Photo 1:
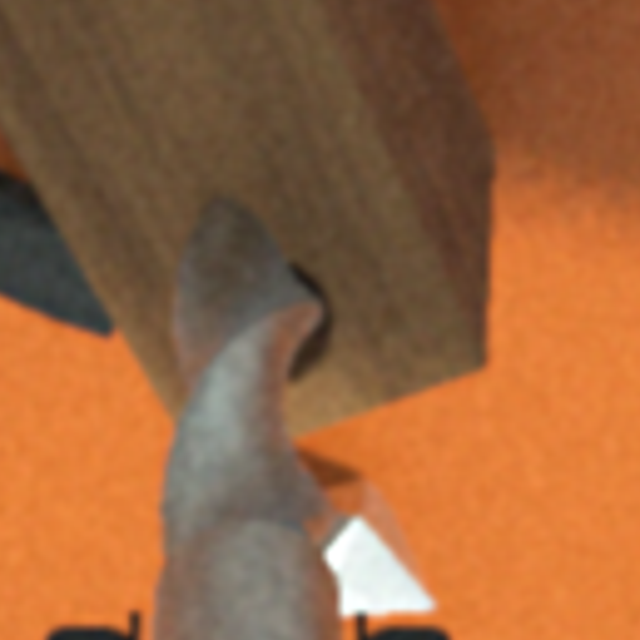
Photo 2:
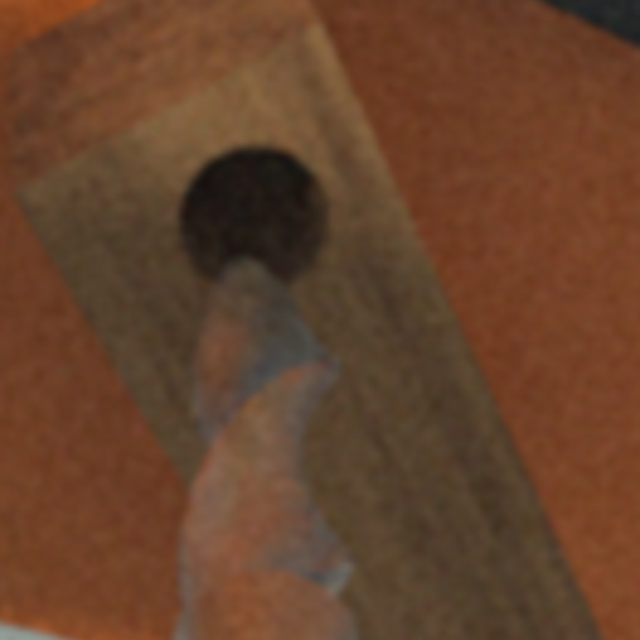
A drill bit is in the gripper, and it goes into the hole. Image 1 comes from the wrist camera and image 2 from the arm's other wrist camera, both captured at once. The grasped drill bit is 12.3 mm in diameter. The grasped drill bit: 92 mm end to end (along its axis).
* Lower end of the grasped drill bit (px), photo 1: (248, 256)
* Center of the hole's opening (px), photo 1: (259, 323)
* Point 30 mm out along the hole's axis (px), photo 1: (218, 518)
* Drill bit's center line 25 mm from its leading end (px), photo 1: (248, 399)
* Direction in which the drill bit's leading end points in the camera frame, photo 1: [0.00, -0.64, 0.77]
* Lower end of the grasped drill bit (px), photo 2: (266, 316)
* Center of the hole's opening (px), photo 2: (254, 223)
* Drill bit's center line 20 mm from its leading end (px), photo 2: (266, 423)
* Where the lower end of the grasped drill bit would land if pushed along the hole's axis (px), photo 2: (264, 307)
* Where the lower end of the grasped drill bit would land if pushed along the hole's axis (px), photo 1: (250, 244)
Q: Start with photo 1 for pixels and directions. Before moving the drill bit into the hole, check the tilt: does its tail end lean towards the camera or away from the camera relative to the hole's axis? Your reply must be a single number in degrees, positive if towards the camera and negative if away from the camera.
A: 4.2
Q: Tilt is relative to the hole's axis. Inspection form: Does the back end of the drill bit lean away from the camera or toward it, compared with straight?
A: The back end leans 4.2° toward the camera.
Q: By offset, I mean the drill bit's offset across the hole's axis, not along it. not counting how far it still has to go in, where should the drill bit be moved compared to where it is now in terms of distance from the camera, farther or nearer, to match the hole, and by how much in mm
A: farther, 7.2 mm
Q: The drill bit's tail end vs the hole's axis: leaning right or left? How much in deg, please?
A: 5.6 deg right
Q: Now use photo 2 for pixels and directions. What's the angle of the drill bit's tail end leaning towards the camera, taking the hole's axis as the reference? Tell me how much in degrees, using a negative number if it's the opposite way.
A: -1.1
